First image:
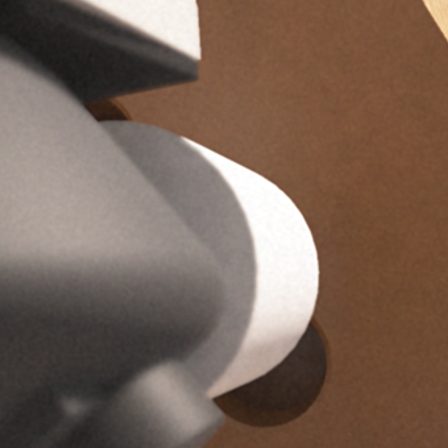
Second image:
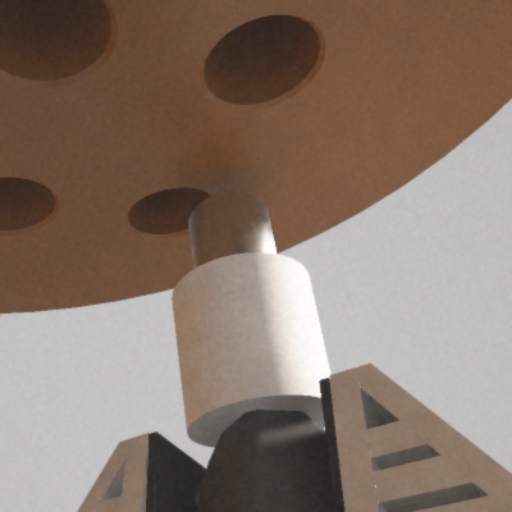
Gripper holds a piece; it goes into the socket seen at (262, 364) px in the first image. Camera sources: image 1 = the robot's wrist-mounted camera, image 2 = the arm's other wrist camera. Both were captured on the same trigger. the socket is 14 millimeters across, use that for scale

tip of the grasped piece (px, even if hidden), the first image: x=247, y=277
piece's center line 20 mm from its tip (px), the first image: x=181, y=275
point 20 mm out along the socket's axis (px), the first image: x=240, y=383
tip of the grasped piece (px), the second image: x=227, y=217
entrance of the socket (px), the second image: x=171, y=214
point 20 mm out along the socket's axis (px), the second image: x=195, y=329
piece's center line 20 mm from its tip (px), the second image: x=247, y=333
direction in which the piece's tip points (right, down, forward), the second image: [-0.11, -0.90, 0.41]
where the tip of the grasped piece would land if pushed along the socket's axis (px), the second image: x=221, y=188
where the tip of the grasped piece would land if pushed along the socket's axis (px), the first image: x=252, y=278

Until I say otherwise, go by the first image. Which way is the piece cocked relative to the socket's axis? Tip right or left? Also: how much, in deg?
right, 9°

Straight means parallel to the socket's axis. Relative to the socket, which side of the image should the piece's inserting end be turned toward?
Left

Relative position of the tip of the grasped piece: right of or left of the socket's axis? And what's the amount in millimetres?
left, 1 mm

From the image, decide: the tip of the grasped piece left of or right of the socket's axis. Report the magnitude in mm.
left, 1 mm

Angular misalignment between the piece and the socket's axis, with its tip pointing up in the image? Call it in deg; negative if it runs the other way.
1

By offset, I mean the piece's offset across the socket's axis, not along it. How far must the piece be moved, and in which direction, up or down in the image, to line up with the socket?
9 mm down

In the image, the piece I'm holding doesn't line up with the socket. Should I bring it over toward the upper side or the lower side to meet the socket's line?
lower

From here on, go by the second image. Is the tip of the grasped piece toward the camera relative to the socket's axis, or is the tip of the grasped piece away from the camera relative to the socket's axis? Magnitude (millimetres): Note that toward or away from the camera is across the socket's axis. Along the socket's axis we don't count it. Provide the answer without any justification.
toward, 4 mm
